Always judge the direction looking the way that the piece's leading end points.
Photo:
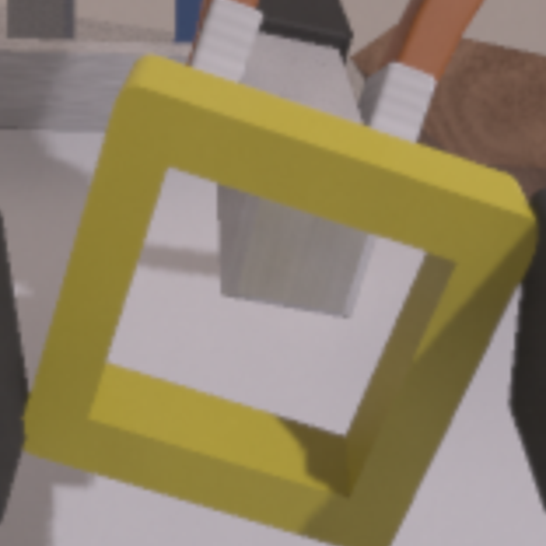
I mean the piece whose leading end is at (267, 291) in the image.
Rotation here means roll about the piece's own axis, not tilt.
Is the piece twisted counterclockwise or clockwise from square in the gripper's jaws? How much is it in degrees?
Clockwise, 20°
